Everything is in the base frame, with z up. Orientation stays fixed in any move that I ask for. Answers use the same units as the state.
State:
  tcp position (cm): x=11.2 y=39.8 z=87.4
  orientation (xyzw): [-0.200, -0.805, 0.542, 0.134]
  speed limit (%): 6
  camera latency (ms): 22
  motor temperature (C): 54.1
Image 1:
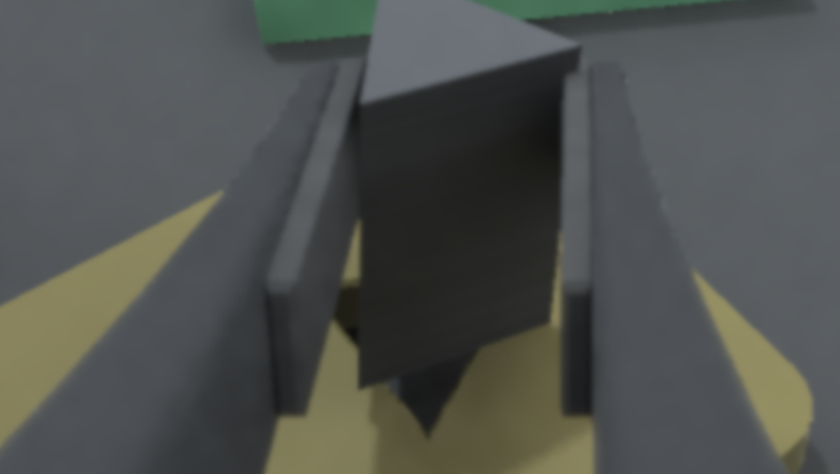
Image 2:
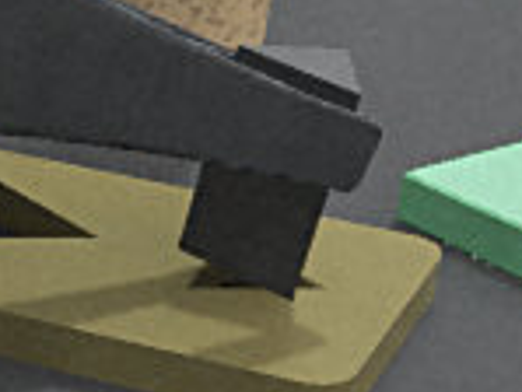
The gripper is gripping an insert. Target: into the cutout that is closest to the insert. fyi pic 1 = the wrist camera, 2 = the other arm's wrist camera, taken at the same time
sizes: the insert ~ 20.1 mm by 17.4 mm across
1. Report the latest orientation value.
[-0.200, -0.805, 0.542, 0.134]
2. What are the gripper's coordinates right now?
x=11.2 y=39.8 z=87.4
